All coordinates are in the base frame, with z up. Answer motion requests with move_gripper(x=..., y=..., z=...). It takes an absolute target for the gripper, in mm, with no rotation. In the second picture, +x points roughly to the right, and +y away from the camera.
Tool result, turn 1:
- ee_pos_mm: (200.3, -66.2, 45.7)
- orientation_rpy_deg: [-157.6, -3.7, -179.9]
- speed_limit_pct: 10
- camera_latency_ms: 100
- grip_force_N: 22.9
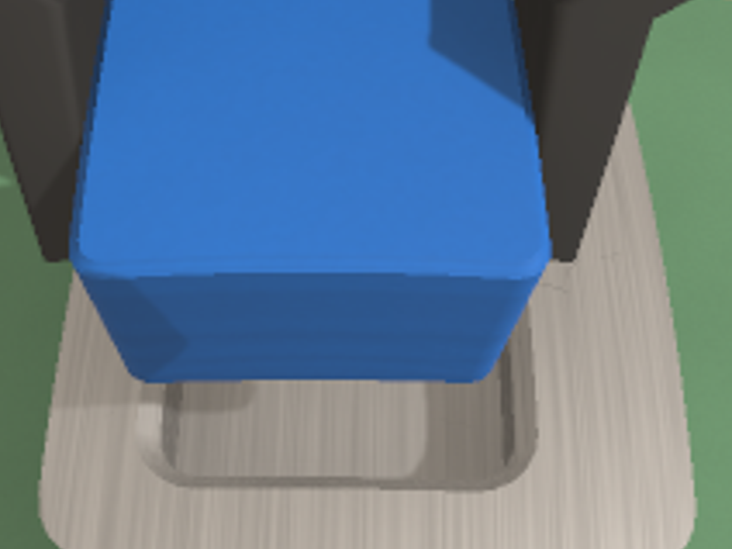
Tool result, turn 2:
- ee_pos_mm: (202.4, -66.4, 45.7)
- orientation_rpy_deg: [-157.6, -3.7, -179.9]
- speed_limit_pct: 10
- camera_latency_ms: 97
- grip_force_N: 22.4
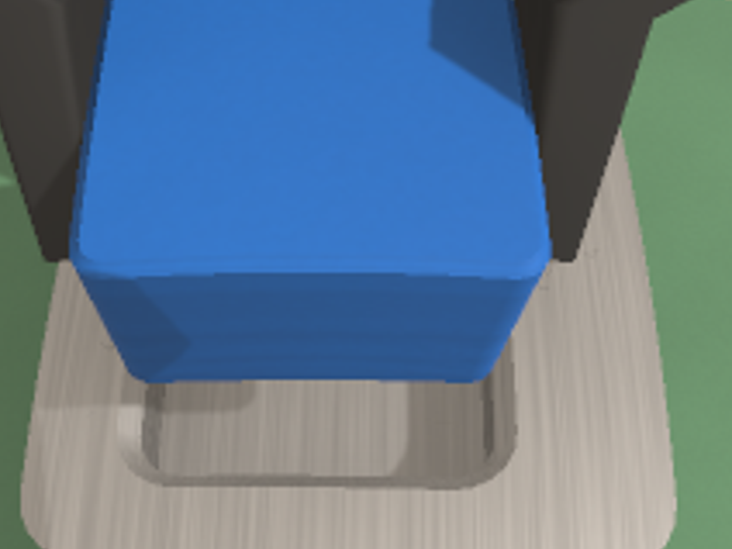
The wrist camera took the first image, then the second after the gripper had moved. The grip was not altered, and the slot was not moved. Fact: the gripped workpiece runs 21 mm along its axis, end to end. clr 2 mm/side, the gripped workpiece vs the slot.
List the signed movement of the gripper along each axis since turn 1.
(2.1, -0.2, 0.0)
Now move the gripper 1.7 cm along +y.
move_gripper(x=202.4, y=-49.4, z=45.7)
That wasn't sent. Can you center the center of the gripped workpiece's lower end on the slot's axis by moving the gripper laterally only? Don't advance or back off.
move_gripper(x=202.4, y=-67.2, z=45.7)
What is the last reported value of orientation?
[-157.6, -3.7, -179.9]
